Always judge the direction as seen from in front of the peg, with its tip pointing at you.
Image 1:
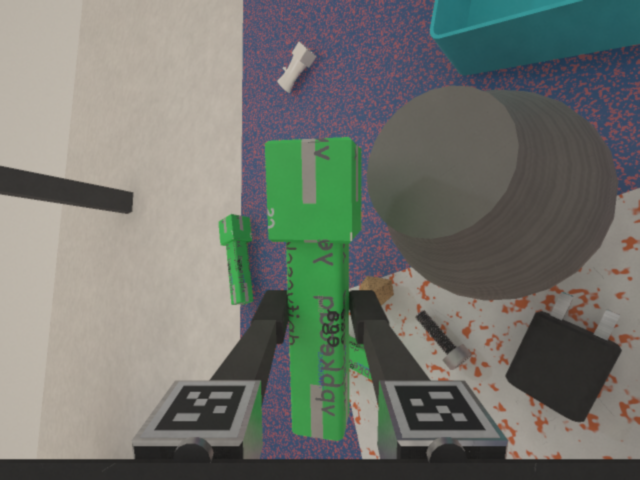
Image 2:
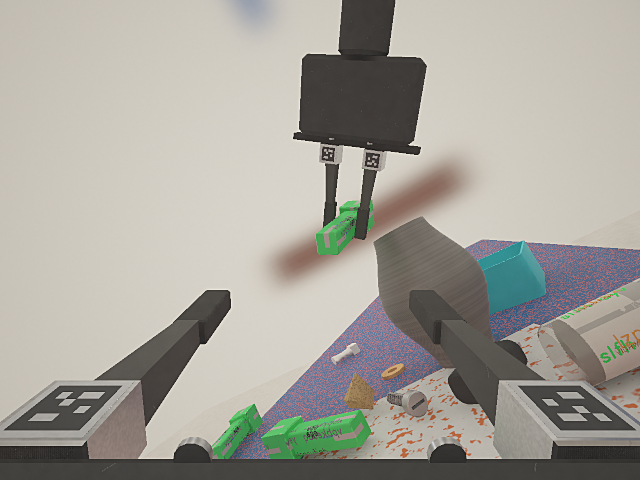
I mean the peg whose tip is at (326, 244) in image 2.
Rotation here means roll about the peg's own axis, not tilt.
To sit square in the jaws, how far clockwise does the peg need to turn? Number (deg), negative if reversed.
13

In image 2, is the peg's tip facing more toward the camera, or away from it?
Toward

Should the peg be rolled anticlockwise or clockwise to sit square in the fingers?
Clockwise
